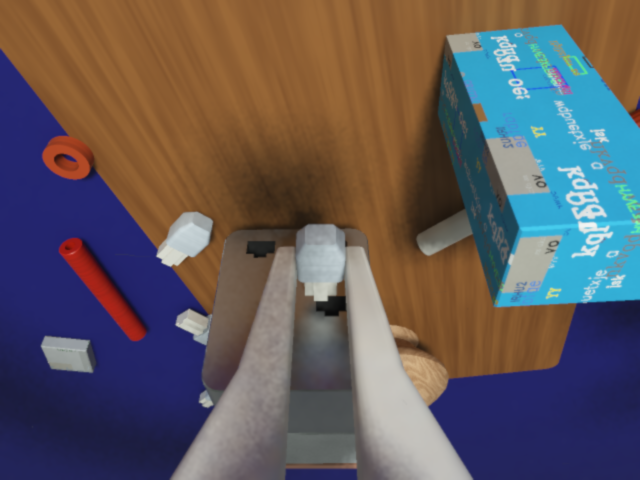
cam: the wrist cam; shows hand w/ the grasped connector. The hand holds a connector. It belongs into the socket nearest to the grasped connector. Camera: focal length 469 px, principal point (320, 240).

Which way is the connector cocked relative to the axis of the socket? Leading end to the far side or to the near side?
far side
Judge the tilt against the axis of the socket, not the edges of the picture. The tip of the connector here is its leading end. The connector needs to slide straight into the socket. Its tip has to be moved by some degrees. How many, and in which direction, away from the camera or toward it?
5 degrees, toward the camera.
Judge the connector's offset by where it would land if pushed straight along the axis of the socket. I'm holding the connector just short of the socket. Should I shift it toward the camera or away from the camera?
I should shift it toward the camera.
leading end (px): (320, 288)
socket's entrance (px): (331, 303)
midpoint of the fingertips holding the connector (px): (320, 255)
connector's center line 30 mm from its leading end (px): (320, 242)
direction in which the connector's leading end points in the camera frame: [0.00, 0.59, 0.81]
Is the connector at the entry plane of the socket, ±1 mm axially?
no
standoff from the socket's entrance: 7.3 mm
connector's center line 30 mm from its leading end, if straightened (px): (319, 235)
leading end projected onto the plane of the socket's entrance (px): (321, 299)
